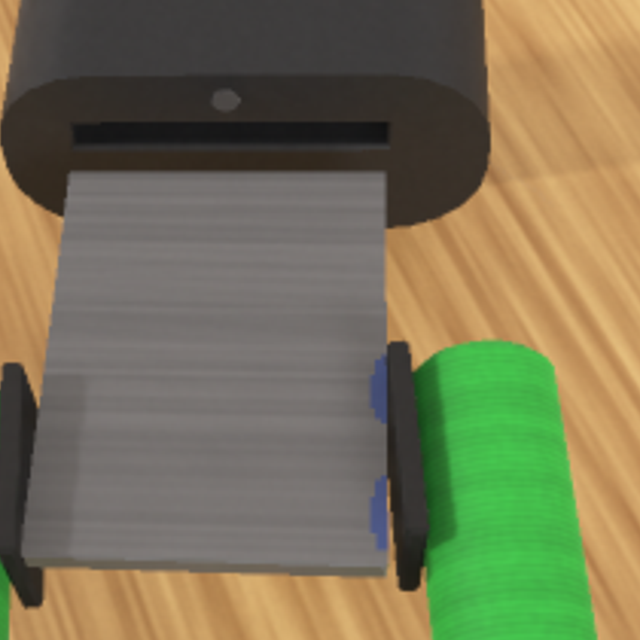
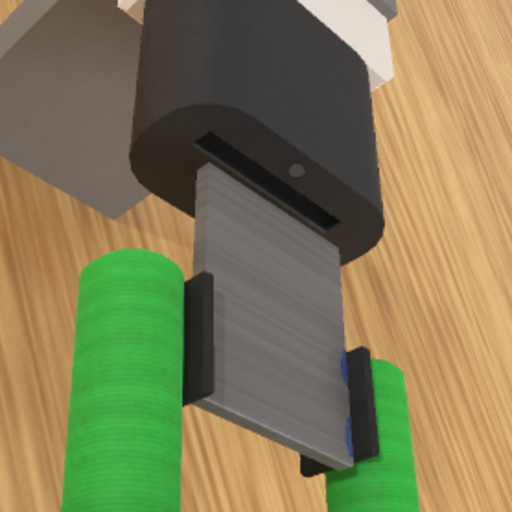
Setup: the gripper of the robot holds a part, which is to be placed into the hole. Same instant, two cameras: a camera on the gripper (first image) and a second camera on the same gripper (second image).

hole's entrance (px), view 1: (228, 136)
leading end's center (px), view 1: (226, 178)
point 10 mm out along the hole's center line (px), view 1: (222, 241)
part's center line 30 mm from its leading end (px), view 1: (204, 539)
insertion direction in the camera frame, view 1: [0.07, -0.85, 0.53]
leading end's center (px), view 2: (271, 210)
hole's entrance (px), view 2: (271, 185)
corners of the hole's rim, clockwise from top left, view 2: (194, 144), (209, 132), (340, 223), (325, 232)
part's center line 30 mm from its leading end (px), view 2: (275, 420)
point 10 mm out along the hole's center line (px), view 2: (272, 246)
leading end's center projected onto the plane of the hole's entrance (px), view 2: (271, 186)
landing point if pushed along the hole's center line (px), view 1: (229, 136)
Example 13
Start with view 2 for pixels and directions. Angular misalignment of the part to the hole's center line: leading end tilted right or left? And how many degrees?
0°
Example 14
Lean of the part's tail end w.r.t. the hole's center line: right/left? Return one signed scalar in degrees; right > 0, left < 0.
0
